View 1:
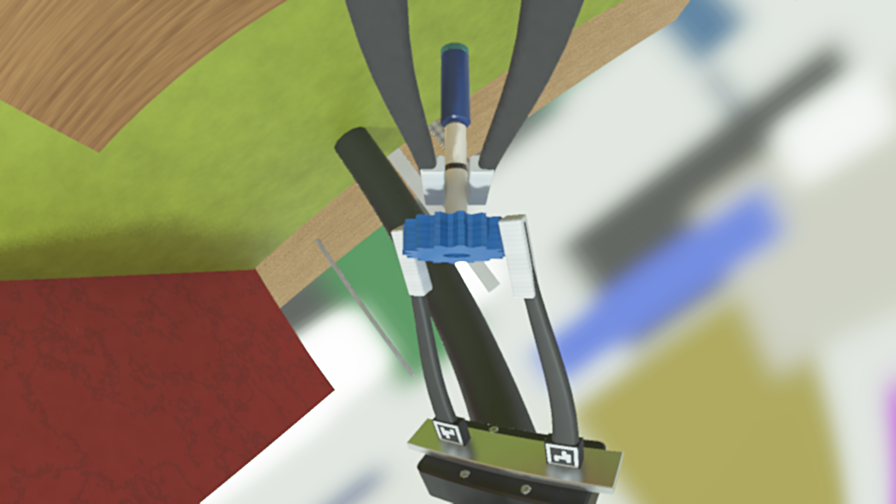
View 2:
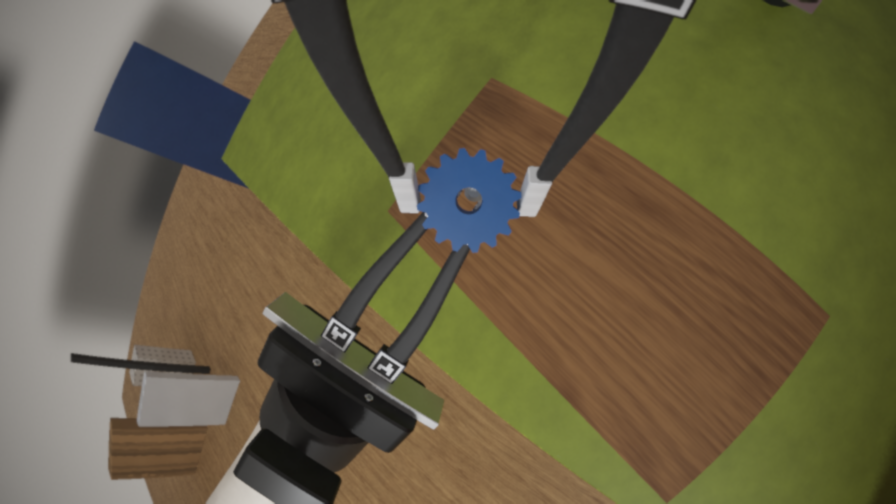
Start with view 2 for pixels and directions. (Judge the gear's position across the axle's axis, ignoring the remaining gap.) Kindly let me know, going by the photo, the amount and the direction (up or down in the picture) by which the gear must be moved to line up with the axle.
Up, 2.7 mm

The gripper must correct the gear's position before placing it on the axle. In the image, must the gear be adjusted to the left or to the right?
To the right

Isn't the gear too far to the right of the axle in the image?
No
